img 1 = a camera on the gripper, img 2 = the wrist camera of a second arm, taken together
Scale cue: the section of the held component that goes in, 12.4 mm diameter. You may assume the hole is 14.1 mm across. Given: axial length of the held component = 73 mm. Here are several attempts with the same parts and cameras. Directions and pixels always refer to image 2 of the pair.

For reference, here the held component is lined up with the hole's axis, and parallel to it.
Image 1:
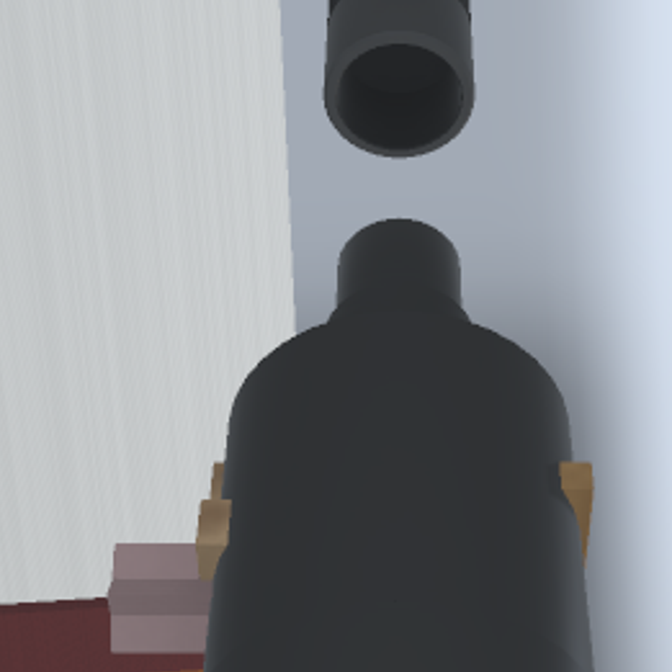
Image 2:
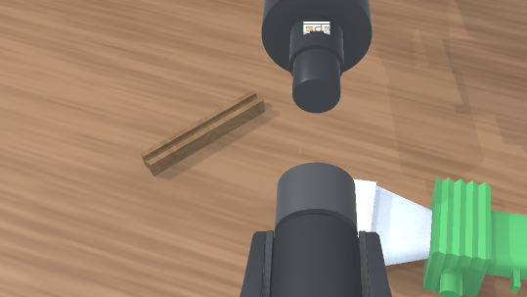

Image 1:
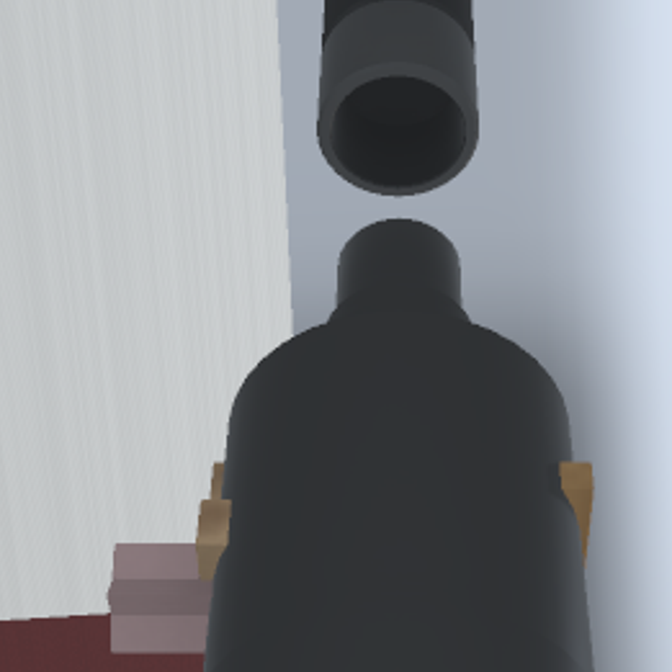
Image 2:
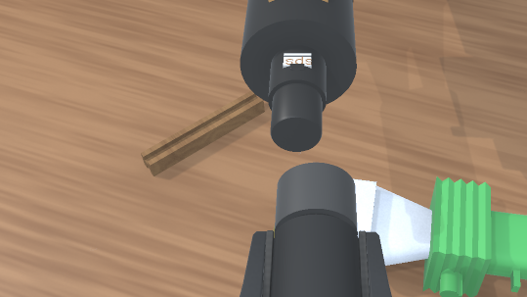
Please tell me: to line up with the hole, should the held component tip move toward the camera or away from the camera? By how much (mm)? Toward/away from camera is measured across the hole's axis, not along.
0.0 mm

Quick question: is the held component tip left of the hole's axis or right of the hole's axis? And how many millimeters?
4.8 mm left
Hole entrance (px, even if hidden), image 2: (316, 187)
